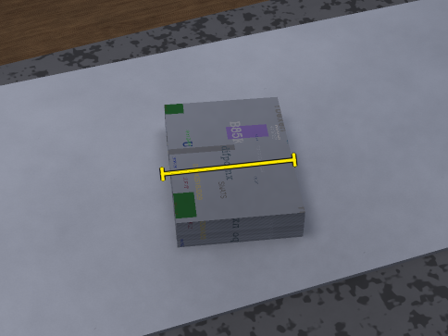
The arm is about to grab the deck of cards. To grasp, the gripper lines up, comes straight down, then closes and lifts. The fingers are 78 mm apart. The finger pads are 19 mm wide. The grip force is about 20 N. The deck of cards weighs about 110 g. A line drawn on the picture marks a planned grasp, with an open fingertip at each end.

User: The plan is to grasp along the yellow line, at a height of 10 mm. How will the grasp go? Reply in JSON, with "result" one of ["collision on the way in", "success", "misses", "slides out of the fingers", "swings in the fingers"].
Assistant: {"result": "success"}
